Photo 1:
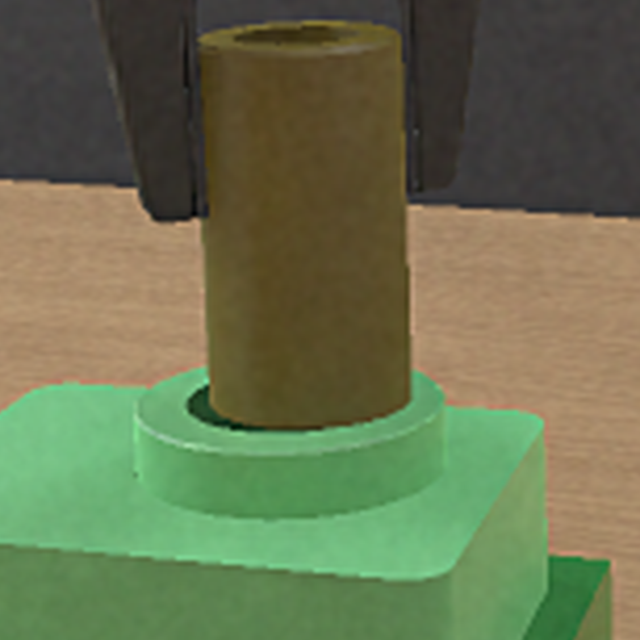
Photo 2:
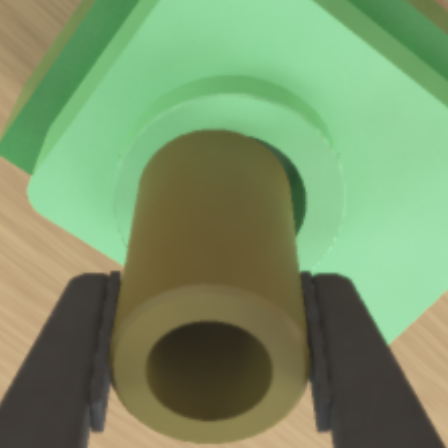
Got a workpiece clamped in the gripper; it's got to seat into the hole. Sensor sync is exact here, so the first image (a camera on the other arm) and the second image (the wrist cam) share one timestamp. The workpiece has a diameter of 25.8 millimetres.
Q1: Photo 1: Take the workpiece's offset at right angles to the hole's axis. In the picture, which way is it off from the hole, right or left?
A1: right
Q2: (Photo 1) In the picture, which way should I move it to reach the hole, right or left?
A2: left
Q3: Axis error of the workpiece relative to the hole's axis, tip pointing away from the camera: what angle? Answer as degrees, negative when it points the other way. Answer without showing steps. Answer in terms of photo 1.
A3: 0
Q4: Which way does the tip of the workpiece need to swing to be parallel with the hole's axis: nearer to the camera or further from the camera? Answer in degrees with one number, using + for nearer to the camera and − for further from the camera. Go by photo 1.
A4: 0
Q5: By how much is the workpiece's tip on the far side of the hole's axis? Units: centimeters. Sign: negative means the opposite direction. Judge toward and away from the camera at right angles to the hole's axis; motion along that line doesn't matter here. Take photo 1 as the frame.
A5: -0.04
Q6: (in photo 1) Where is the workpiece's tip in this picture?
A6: (311, 396)
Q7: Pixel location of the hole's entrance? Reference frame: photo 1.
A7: (288, 399)
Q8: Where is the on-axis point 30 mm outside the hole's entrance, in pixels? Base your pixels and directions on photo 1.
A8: (276, 168)
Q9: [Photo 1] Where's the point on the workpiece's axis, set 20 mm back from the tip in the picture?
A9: (304, 243)
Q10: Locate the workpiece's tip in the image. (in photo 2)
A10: (213, 200)
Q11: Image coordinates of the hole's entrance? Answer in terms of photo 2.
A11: (229, 205)
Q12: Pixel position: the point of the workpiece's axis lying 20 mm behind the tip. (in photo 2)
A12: (212, 262)
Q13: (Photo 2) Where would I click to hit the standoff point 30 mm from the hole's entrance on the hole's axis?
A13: (231, 305)
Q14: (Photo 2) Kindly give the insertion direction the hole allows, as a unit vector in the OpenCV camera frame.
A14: [0.00, -0.55, 0.84]
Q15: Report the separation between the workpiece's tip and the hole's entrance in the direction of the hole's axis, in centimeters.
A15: 0.03
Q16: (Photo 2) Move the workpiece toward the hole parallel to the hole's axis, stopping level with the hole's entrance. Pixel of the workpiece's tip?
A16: (213, 199)
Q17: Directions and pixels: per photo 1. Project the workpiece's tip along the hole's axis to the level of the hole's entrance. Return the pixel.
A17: (311, 399)
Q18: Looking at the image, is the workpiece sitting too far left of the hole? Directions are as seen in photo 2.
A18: Yes
